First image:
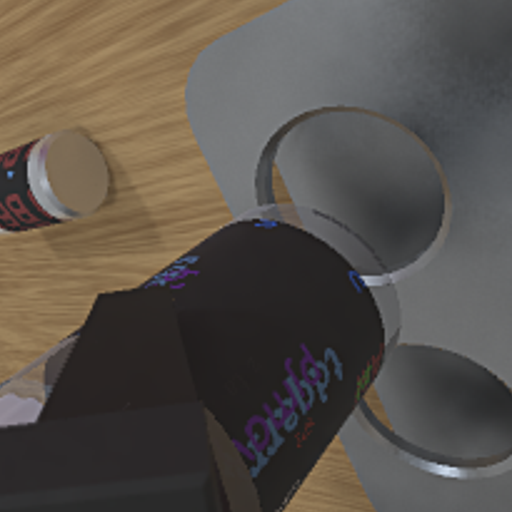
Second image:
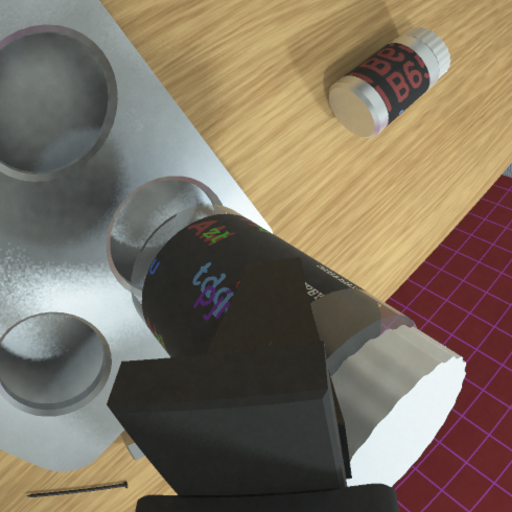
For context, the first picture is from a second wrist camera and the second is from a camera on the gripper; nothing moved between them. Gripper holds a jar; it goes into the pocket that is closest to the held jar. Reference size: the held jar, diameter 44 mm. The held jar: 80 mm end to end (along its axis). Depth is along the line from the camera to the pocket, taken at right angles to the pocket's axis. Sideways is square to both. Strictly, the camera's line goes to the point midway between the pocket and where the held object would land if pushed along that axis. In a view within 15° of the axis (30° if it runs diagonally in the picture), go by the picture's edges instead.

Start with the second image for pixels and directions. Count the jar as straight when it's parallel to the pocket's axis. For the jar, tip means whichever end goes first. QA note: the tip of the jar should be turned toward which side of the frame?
Right

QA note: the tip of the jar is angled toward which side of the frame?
Left

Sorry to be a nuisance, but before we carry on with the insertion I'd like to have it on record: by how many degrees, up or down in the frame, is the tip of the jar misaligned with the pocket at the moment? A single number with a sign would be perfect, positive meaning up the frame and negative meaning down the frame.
+4°

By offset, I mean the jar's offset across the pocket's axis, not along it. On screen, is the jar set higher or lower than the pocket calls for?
higher

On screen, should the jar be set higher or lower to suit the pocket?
lower

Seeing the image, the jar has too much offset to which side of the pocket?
The left
